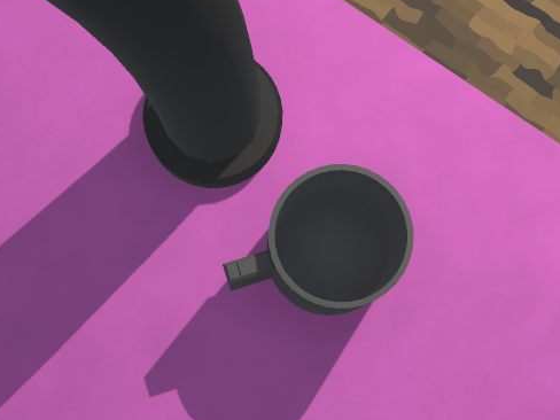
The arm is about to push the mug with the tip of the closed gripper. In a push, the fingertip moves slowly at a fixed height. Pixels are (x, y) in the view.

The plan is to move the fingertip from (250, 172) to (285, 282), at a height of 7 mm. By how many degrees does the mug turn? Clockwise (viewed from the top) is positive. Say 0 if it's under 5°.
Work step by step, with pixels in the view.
In the view, it goes mostly down.
The center of mass is at (324, 248). Projected to the push's height, it's at (320, 254).
The push's line passes left of the center of mass.
Pushing down, left of the center of mass, turns it counterclockwise.
Answer: -41
